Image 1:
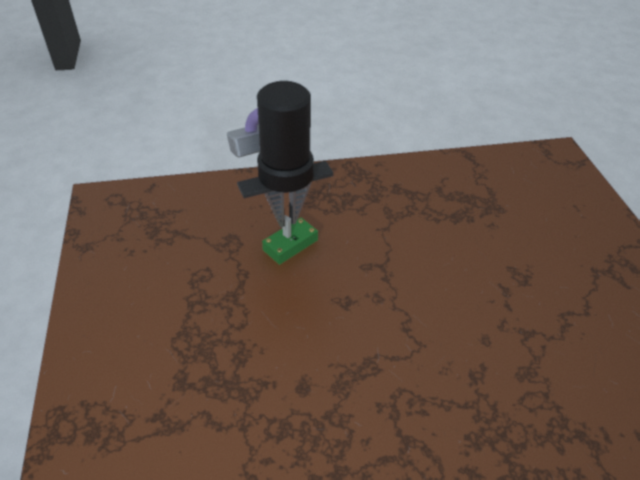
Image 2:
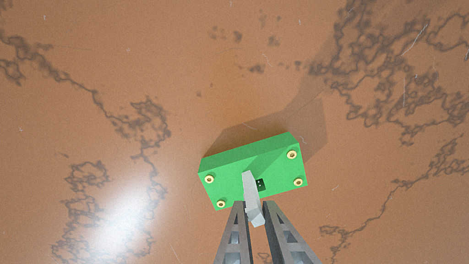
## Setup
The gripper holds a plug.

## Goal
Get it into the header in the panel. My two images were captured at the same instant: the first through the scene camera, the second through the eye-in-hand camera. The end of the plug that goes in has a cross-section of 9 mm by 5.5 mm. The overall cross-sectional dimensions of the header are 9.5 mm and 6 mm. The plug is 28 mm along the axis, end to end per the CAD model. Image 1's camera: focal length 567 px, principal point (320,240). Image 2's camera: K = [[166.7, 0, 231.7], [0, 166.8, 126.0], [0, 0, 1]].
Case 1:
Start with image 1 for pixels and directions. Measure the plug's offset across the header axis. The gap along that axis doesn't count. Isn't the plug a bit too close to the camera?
No

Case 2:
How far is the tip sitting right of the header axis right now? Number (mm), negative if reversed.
-9.2

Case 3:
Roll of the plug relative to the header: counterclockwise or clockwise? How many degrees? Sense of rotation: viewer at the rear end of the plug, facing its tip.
counterclockwise, 7 degrees

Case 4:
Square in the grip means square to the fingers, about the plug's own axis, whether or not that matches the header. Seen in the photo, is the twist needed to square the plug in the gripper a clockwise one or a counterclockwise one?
It's a clockwise twist.

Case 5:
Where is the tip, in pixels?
(287,235)

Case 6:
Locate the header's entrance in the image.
(294,237)

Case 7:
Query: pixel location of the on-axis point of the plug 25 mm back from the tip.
(286,220)

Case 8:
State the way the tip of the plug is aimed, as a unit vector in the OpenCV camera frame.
[-0.02, 0.69, 0.72]

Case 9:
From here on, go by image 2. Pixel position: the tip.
(248,176)

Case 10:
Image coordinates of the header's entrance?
(259,185)

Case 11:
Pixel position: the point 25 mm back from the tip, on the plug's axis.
(254,211)

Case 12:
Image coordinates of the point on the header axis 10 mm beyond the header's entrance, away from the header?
(263,197)

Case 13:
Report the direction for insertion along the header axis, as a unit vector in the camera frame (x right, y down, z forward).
[-0.03, -0.36, 0.93]

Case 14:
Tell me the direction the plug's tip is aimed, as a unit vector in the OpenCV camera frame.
[-0.03, -0.36, 0.93]

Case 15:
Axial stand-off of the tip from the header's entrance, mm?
0.2 mm

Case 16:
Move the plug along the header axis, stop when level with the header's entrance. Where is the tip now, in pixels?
(248,176)

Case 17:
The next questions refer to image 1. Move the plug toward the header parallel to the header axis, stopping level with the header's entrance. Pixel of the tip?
(287,235)

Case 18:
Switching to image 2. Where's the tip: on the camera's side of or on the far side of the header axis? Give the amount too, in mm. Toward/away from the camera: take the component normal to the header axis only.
camera's side, 8.1 mm
